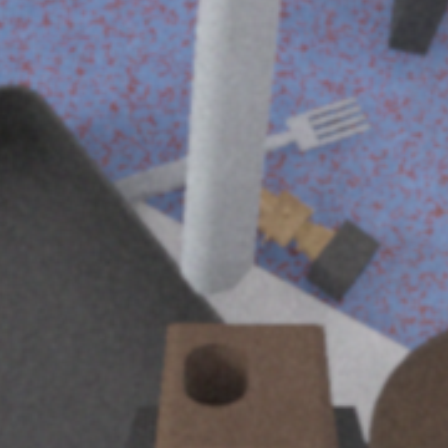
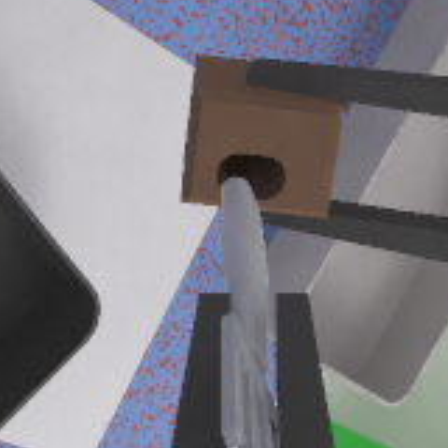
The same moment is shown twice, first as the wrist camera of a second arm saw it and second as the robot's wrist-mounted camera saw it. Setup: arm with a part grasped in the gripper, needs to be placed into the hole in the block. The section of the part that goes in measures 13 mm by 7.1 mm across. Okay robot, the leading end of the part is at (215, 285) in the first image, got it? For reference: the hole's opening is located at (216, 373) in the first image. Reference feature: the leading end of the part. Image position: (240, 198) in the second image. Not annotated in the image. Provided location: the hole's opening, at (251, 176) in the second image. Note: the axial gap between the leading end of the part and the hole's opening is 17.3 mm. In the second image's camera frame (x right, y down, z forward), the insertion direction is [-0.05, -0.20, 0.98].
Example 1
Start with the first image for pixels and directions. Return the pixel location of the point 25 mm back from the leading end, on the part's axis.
(226, 158)
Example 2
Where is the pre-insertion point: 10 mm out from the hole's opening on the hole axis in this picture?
(214, 330)
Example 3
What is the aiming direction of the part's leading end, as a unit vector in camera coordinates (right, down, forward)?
[-0.09, 0.87, 0.49]
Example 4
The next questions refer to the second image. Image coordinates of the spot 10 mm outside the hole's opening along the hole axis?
(252, 190)
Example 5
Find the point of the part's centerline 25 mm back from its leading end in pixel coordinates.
(242, 228)
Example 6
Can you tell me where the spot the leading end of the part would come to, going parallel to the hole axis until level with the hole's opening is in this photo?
(238, 174)
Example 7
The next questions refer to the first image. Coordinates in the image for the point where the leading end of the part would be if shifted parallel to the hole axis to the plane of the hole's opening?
(217, 361)
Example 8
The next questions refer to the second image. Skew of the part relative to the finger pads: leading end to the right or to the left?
Left
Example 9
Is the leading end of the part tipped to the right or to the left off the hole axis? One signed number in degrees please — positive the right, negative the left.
0
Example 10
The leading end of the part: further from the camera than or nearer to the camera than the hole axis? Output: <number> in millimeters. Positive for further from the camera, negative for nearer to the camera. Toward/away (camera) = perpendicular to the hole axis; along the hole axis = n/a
-0.9
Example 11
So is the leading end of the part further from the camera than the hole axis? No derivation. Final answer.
No
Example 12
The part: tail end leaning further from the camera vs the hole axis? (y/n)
No
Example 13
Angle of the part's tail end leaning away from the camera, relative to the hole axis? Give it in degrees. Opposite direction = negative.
-5
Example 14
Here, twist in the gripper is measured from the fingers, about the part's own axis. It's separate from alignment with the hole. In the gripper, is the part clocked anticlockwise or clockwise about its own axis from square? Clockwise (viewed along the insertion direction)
Anticlockwise
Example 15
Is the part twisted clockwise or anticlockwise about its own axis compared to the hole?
Clockwise
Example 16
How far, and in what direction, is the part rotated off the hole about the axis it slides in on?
60 degrees clockwise
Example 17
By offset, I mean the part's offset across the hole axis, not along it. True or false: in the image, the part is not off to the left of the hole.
False
